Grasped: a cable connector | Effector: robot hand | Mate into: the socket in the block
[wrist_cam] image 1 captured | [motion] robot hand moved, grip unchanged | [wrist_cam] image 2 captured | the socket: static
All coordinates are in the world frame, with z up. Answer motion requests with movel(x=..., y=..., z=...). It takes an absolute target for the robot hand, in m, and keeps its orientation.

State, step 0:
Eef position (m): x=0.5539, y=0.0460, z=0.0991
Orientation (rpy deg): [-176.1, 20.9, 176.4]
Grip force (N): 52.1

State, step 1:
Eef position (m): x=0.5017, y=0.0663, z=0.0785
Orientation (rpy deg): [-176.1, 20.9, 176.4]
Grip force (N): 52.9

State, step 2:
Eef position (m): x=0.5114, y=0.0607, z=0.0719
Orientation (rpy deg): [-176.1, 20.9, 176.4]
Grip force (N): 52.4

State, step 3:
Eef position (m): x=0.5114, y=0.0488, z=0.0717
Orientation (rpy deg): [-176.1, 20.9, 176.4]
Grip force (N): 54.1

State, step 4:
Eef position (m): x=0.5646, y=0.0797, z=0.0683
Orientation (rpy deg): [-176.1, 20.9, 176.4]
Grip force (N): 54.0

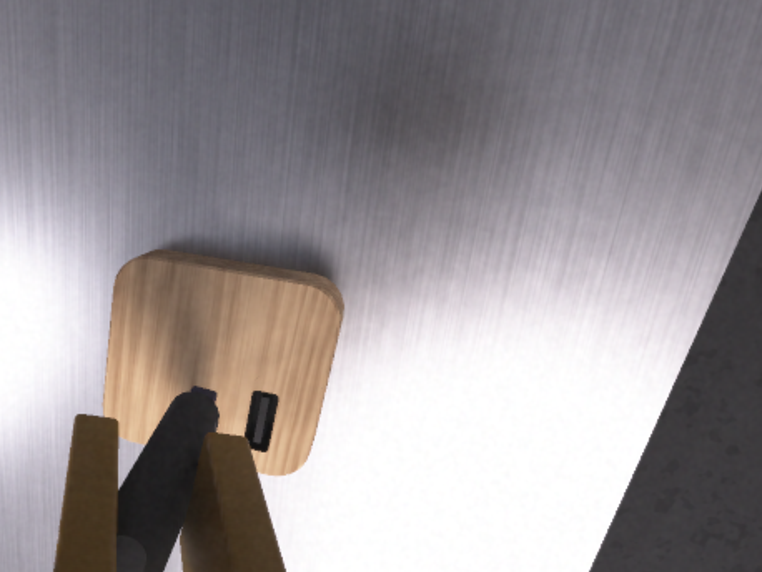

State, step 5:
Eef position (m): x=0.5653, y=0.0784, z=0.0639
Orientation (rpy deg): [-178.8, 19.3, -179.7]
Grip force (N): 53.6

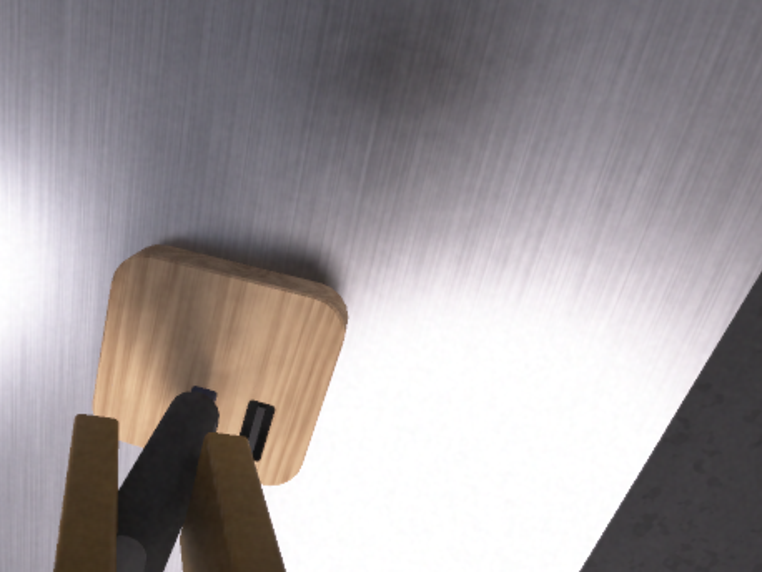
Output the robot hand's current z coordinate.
0.0639
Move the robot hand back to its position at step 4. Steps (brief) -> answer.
Now at x=0.5653, y=0.0784, z=0.0639
Move by x=-0.0007, y=0.0013, z=0.0044
x: 0.5653 - 0.0007 = 0.5646
y: 0.0784 + 0.0013 = 0.0797
z: 0.0639 + 0.0044 = 0.0683
Final answer: movel(x=0.5646, y=0.0797, z=0.0683)
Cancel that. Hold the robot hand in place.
movel(x=0.5653, y=0.0784, z=0.0639)
